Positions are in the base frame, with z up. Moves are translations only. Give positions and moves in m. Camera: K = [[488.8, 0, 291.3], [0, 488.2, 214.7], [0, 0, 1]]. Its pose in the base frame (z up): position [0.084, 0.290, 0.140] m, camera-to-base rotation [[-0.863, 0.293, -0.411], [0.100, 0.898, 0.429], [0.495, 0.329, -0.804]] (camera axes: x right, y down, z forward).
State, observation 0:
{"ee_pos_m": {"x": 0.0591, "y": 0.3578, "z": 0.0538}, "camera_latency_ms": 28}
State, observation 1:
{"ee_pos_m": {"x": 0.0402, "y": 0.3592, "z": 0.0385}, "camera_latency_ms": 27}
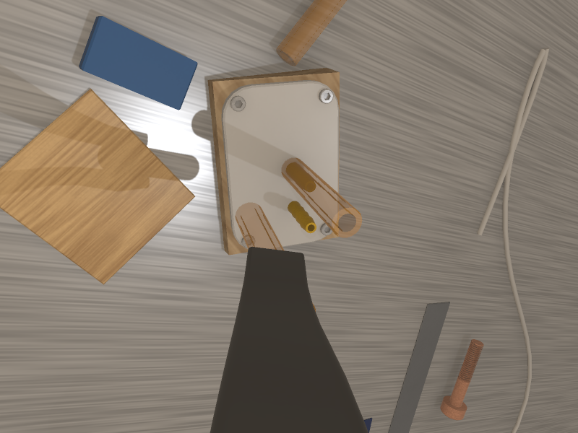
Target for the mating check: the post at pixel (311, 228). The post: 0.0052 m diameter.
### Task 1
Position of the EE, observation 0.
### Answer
{"x": 0.0591, "y": 0.3578, "z": 0.0538}
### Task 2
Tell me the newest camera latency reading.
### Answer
27 ms
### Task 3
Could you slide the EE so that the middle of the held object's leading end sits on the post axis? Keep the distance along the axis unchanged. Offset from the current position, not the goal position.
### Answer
{"x": -0.0208, "y": 0.0114, "z": 0.0050}
